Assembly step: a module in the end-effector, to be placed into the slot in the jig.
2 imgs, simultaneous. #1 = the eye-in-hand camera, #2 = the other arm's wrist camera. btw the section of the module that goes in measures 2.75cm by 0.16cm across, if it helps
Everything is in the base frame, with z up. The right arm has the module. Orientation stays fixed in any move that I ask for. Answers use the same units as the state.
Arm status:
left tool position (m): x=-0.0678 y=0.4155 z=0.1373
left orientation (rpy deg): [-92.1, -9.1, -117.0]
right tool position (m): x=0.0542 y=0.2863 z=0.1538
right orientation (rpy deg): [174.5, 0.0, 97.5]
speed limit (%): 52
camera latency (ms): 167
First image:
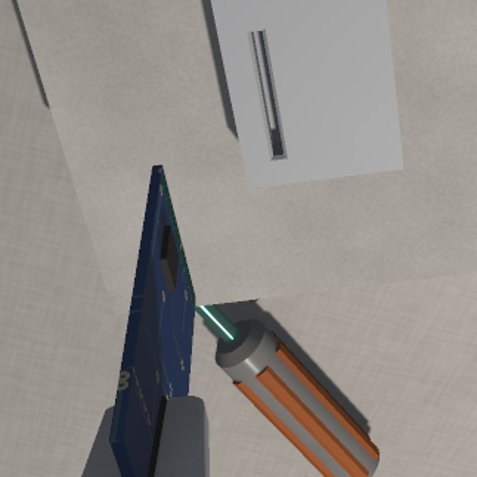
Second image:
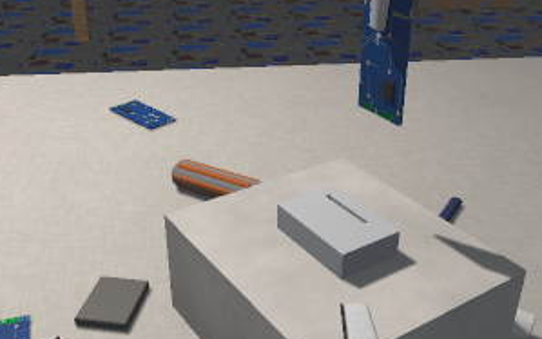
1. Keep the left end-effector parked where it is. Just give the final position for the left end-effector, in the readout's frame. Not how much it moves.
x=-0.0678 y=0.4155 z=0.1373

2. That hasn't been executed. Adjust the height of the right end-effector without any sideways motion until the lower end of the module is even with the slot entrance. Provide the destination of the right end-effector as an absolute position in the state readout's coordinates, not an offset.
x=0.0542 y=0.2863 z=0.1104
